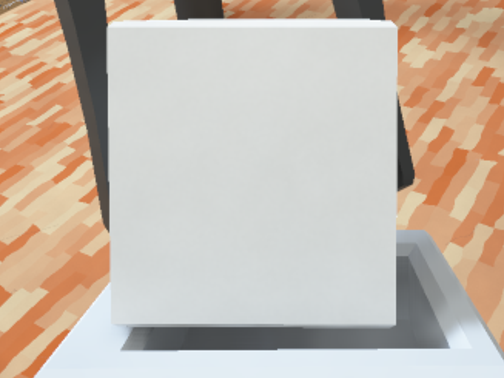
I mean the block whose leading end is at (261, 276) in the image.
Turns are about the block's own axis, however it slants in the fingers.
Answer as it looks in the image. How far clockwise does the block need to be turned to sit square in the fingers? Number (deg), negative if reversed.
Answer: -28
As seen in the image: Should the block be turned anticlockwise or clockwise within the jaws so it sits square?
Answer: Anticlockwise
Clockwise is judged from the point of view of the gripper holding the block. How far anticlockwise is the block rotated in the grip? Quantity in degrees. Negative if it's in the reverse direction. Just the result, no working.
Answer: -28
